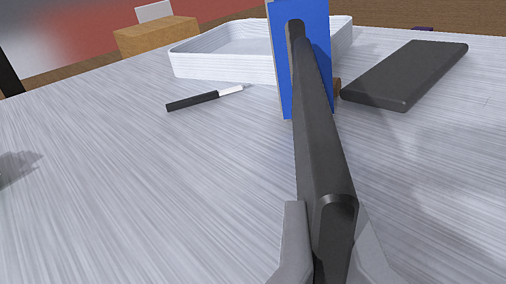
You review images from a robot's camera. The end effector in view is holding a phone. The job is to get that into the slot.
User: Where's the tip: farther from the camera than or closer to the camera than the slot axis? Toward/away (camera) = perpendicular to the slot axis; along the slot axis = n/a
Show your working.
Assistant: Tip at (300, 79), slot at (298, 63)
Gap along the axis ≈ 10.9 mm
Pushed straight in, it lands at (299, 73)
Its miss has a component of 9.6 px farther from the camera
Scale that way ≈ 1.42 px/mm
Offset = 9.6 / 1.42 = 6.8 mm
Answer: farther

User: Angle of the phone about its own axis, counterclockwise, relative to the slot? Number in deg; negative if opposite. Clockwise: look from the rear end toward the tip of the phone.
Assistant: -8

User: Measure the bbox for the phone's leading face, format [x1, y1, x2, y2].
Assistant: [293, 38, 308, 115]

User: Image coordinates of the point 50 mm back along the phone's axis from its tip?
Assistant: (305, 117)

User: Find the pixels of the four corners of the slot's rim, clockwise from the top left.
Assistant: (283, 20), (304, 17), (312, 101), (293, 104)

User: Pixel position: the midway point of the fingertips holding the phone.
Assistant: (321, 227)

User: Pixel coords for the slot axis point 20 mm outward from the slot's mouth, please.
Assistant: (300, 74)
